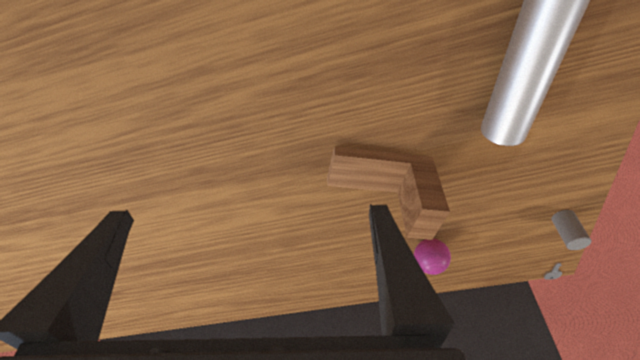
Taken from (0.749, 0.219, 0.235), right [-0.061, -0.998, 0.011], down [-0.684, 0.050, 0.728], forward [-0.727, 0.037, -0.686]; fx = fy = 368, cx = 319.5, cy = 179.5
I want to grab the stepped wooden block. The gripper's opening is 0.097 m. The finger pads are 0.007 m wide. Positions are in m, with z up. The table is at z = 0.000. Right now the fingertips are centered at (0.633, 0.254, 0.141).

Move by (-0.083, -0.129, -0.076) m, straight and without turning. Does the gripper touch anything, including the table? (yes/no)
no

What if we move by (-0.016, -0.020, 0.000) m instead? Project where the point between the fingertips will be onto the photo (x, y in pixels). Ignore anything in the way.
(301, 232)

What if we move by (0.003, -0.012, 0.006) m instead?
(276, 218)

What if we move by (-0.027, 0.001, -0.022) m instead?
(264, 210)

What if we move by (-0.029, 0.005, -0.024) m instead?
(256, 211)
